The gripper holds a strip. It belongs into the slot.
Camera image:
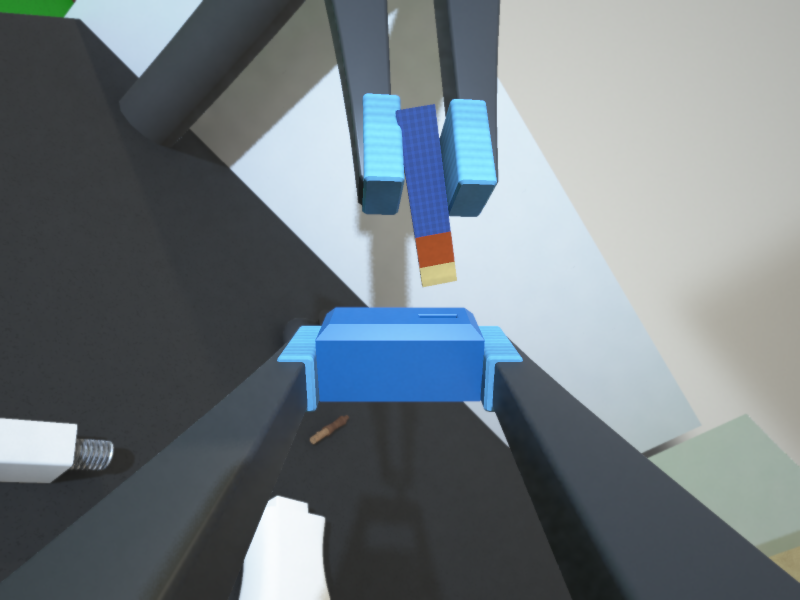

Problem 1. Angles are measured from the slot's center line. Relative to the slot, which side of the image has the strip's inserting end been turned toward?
Right
